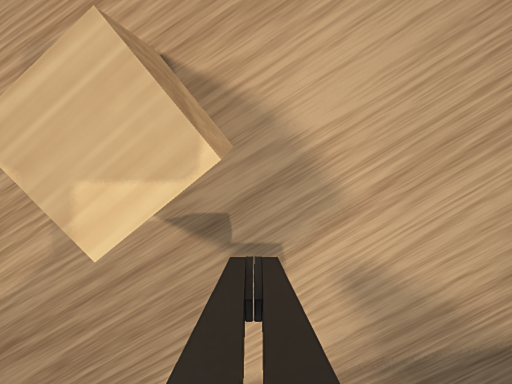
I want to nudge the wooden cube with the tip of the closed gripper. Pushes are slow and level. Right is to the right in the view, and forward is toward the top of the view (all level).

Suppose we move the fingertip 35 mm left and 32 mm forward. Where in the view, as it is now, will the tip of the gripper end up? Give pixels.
[138, 169]

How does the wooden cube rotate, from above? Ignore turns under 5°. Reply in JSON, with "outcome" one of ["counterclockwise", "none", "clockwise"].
{"outcome": "none"}
